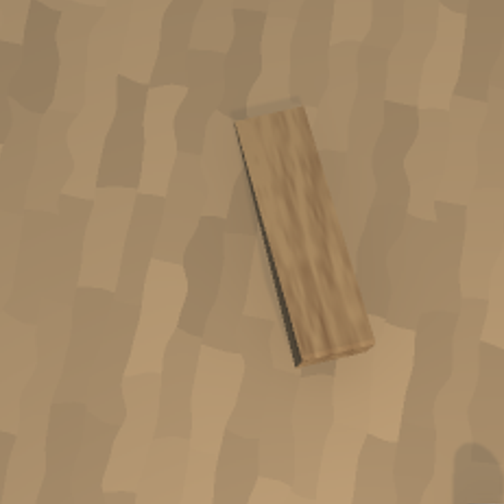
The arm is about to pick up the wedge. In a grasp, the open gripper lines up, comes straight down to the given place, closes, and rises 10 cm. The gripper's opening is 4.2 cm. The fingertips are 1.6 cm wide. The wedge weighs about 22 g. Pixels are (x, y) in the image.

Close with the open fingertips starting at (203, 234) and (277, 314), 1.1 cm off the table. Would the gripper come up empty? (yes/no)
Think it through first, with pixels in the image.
Way in: a finger hits the wedge at (294, 331).
Answer: yes
